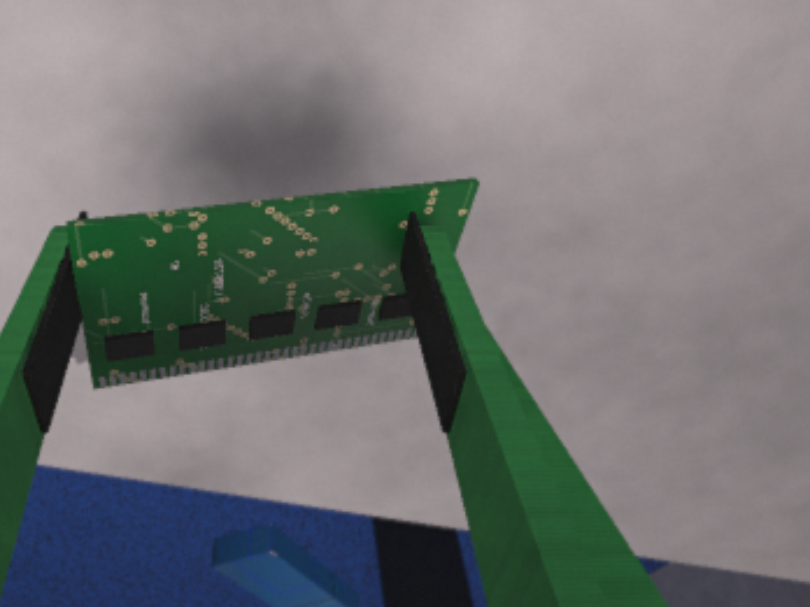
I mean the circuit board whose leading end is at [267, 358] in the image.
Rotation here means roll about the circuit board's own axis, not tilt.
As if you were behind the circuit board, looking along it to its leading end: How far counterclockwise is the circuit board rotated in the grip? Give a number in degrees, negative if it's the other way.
13
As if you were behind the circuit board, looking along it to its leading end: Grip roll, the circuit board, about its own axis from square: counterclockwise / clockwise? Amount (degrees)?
13° counterclockwise
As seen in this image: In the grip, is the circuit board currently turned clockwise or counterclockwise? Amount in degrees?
13° counterclockwise
